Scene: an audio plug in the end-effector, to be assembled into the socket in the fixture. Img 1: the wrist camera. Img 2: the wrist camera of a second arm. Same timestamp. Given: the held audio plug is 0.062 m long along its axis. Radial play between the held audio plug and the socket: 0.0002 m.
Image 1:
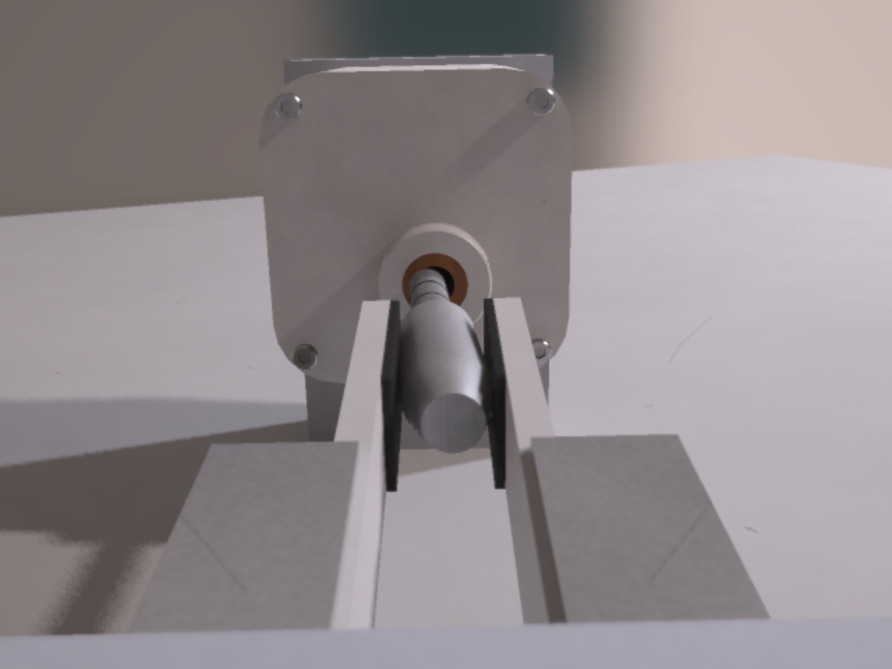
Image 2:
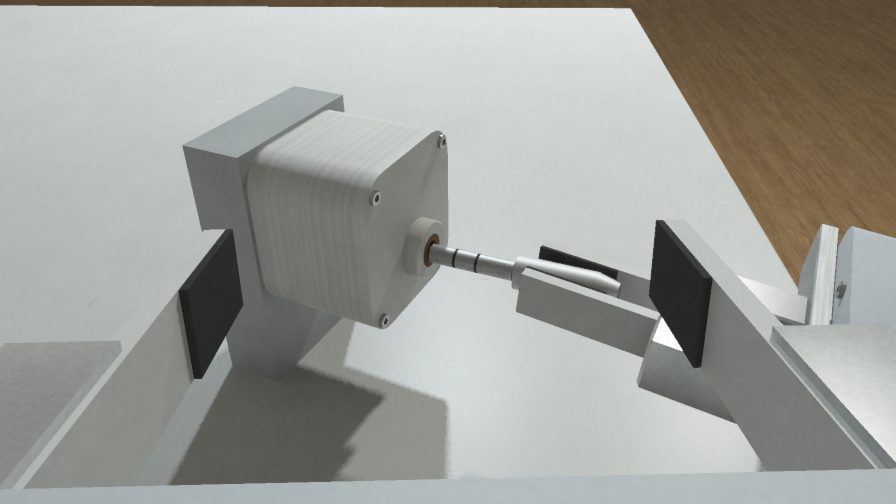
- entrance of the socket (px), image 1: (435, 285)
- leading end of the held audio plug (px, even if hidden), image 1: (426, 285)
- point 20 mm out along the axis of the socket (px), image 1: (434, 317)
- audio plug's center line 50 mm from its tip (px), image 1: (446, 385)
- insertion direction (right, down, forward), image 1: [-0.01, -0.29, 0.96]
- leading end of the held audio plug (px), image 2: (430, 252)
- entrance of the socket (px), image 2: (431, 250)
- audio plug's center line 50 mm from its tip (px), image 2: (579, 285)
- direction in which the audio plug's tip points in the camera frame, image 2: [-0.92, -0.20, 0.33]
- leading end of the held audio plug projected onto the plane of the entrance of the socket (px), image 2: (429, 252)
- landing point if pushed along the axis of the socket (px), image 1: (426, 285)

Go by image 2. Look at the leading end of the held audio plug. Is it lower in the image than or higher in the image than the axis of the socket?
lower

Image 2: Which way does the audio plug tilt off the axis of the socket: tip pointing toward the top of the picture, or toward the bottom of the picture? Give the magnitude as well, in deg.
down, 2°

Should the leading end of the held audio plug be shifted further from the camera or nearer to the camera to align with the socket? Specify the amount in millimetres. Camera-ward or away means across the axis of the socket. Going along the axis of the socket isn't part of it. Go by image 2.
further, 1.2 mm

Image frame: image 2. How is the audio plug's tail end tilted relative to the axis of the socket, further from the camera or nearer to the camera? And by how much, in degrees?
further, 3°

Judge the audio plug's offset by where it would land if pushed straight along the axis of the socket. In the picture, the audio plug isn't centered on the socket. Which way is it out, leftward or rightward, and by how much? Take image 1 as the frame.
Leftward, 1.5 mm

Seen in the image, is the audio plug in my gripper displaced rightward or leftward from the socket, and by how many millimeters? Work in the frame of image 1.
Leftward, 1.5 mm
